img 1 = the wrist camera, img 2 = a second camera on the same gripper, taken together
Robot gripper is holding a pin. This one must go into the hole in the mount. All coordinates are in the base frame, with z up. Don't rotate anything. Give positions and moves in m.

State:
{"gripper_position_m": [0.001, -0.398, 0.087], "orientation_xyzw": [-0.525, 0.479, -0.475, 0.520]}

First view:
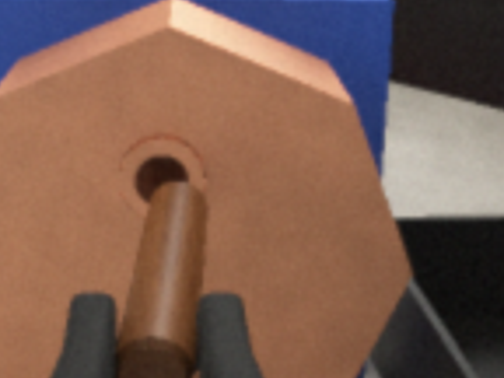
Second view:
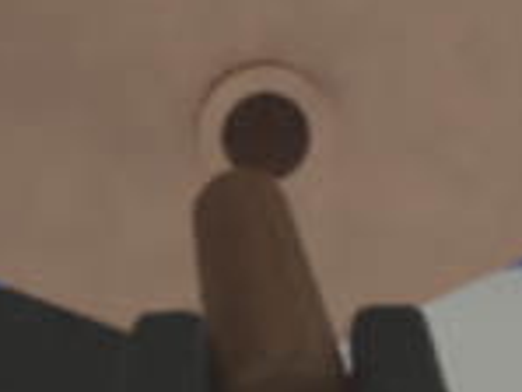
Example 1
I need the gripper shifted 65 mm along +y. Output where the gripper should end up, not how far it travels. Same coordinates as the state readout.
[0.001, -0.333, 0.087]
